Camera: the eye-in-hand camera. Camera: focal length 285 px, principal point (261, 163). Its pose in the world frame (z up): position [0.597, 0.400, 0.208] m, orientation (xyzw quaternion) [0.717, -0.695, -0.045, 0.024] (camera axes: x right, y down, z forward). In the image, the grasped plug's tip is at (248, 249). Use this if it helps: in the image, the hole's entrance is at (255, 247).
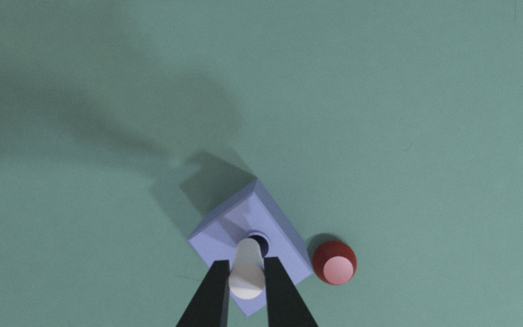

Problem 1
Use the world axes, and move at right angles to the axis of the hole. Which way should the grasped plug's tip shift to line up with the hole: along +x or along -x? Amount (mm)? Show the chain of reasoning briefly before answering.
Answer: Move right ≈ 3.8 mm, along [-0.13, -0.99, 0.00]
Move to the far side ≈ 1.1 mm, along [-0.99, 0.13, 0.00]
x: 3.8 × -0.13 + 1.1 × -0.99 = -1.6 mm
Final answer: -x, 1.6 mm

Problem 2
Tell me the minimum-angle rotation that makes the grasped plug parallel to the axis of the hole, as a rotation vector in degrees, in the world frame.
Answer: [-3, -4, 0]

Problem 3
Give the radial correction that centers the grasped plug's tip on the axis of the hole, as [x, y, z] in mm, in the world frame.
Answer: [-1.5, -3.7, 0.0]

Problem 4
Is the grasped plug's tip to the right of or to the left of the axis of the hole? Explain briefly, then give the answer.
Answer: Tip at (248, 249), hole at (255, 247)
Gap along the axis ≈ 7.2 mm
Pushed straight in, it lands at (249, 244)
Its miss has a component of 6.9 px left
Scale that way ≈ 1.81 px/mm
Offset = 6.9 / 1.81 = 3.8 mm
Final answer: left

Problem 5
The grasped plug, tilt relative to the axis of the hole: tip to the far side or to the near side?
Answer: far side

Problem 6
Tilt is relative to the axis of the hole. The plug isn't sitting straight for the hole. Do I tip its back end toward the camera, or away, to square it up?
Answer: Away

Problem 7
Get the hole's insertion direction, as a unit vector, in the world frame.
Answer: [0.00, 0.00, -1.00]

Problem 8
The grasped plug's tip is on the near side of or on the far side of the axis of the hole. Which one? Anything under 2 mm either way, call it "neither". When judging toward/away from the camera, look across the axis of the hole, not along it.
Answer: neither

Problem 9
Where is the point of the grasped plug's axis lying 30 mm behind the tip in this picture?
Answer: (247, 273)

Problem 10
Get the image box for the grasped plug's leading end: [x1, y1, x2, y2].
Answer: [236, 238, 260, 261]

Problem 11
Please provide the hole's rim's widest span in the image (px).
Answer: 26 px

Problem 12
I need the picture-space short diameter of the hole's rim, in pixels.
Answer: 25 px

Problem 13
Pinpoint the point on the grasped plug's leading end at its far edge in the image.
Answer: (246, 261)

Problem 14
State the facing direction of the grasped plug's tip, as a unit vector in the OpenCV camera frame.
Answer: [-0.03, -0.04, 1.00]

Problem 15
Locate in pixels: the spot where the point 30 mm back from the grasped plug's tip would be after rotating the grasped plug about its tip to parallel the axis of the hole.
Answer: (242, 277)
